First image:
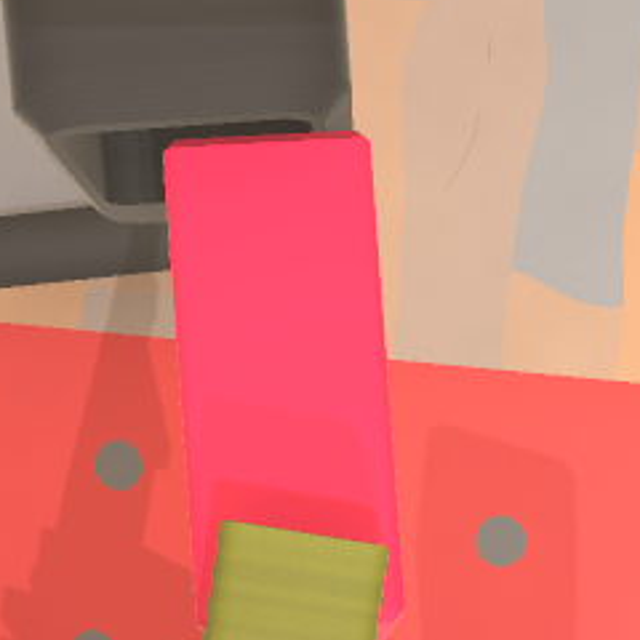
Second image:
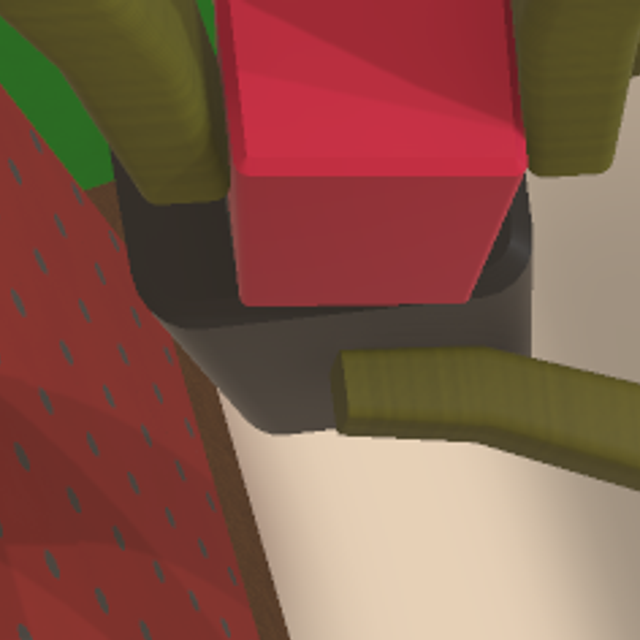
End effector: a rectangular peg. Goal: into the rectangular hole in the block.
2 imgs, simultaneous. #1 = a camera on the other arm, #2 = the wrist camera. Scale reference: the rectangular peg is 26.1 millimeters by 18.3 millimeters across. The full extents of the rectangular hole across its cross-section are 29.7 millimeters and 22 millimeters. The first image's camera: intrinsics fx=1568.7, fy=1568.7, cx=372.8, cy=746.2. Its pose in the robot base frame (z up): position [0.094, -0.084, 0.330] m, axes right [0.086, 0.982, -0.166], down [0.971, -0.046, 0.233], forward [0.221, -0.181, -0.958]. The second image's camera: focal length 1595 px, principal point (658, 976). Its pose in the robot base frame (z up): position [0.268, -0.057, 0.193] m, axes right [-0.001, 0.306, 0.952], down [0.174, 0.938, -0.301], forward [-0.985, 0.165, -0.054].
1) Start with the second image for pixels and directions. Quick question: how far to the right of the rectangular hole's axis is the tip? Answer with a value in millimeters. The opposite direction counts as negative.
-2.3
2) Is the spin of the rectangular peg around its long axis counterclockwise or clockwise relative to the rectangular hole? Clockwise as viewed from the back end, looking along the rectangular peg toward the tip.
clockwise
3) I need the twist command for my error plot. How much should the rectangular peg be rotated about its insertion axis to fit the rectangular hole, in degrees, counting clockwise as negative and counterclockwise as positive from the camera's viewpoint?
2.9°
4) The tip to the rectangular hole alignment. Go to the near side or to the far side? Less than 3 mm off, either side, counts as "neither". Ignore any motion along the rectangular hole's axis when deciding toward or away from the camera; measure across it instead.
far side
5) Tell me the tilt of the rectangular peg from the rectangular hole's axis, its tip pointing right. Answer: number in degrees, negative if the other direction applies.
-9.0
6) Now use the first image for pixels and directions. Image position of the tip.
(268, 186)
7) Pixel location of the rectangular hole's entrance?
(200, 166)
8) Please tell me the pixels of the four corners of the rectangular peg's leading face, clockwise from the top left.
(174, 139), (356, 130), (348, 226), (193, 235)
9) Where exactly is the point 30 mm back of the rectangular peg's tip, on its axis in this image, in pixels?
(291, 498)
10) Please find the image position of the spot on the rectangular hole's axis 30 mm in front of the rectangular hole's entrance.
(227, 487)
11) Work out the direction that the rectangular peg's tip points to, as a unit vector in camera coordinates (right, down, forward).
[-0.07, -1.00, 0.02]
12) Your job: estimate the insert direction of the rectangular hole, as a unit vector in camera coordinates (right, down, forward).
[-0.07, -0.99, -0.14]
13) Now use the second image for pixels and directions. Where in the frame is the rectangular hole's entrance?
(352, 171)
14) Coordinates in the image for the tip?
(348, 223)
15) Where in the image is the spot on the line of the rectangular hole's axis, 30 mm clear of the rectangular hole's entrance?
(319, 61)
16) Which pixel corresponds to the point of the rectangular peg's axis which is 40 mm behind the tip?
(372, 77)
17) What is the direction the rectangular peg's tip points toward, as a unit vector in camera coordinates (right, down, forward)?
[-0.24, -0.13, 0.96]
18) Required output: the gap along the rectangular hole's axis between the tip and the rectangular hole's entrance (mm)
2.0 mm
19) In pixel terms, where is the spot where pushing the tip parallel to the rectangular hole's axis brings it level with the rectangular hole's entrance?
(350, 229)
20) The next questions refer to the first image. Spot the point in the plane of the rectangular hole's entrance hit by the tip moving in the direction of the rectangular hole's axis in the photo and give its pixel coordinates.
(267, 164)
